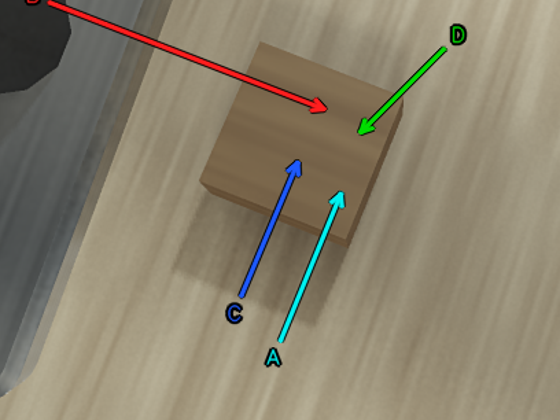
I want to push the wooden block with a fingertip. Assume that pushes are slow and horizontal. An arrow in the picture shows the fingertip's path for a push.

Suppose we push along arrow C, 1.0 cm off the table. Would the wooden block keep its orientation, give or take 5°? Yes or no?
Yes
